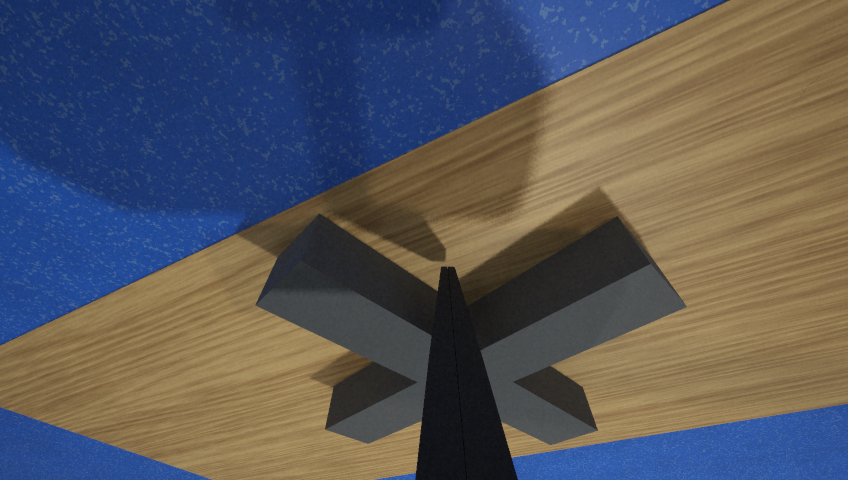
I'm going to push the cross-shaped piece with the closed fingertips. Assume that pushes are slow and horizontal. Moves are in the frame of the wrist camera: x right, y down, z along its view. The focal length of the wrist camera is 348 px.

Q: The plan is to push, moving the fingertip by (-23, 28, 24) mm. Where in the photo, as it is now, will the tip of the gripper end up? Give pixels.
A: (391, 329)

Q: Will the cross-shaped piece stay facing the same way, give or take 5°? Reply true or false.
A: false
